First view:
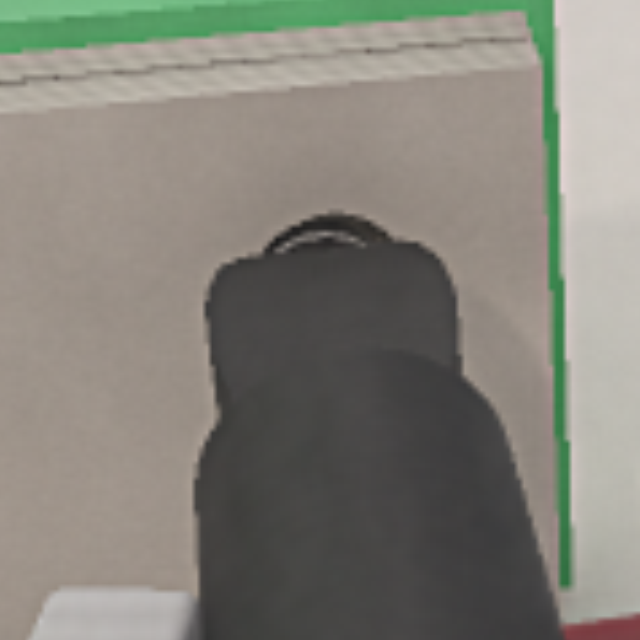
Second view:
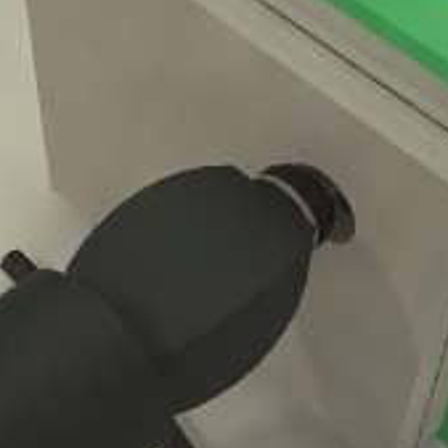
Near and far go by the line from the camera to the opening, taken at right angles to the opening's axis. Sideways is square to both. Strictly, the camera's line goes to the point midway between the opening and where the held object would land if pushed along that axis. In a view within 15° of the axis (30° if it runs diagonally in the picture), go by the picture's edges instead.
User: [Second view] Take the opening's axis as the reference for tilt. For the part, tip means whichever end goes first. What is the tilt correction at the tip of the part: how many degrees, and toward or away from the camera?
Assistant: 2° toward the camera
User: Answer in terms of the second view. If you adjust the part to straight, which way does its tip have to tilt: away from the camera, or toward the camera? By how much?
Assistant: Toward the camera, 2 degrees
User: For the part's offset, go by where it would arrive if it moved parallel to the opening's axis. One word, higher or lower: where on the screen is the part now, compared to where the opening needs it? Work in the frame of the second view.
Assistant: higher
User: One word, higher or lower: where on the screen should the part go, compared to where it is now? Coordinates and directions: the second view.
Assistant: lower
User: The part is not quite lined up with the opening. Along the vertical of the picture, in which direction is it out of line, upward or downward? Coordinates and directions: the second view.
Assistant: Upward
